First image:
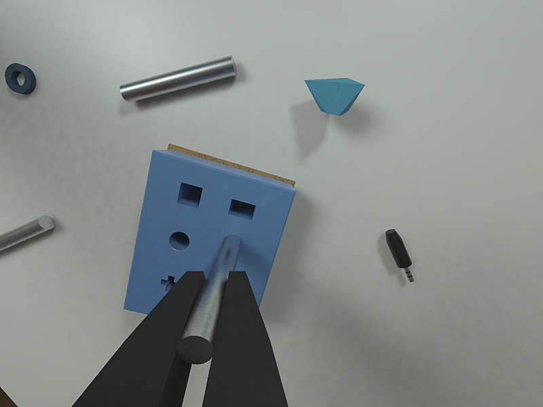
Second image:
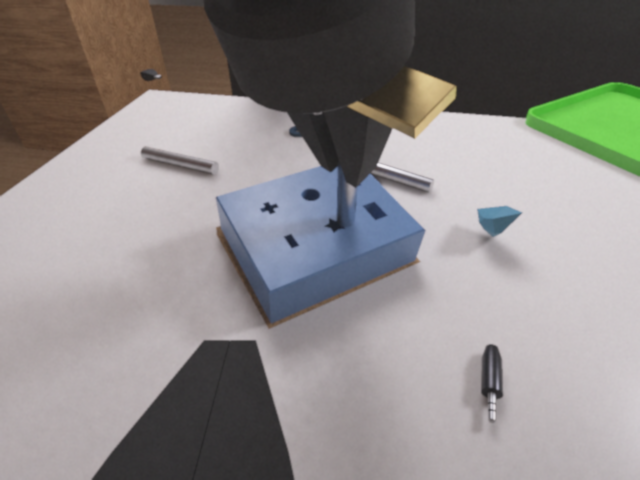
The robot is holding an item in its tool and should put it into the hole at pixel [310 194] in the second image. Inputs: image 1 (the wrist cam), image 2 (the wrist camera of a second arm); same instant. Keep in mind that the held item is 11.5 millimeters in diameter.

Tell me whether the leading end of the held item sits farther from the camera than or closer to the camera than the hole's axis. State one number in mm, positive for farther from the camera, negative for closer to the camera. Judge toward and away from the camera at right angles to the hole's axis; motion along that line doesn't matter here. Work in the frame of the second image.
-21.5
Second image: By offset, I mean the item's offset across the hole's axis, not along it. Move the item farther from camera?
Yes
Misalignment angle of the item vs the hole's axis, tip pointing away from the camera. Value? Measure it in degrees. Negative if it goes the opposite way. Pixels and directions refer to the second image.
2.2
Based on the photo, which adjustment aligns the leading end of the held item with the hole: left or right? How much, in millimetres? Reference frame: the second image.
left, 23.6 mm
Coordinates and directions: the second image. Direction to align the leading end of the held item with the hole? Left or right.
left
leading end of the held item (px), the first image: (232, 243)
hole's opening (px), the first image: (179, 241)
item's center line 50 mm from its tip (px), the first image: (213, 296)
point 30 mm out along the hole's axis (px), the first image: (158, 264)
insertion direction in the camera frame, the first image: [-0.02, -0.22, 0.98]
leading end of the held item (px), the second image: (345, 220)
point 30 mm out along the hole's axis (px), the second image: (312, 156)
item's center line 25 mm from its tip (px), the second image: (347, 189)
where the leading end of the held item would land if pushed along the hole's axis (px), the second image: (345, 220)
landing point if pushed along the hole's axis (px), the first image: (232, 242)
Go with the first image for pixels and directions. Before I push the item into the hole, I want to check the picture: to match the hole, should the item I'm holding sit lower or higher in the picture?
higher
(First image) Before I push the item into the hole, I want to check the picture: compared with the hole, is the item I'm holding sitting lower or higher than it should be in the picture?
lower
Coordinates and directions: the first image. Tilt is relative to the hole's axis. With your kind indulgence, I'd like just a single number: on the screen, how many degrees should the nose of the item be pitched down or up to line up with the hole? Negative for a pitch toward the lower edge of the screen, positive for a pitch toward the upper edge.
-4.1°
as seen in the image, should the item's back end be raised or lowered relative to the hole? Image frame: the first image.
it should be raised.
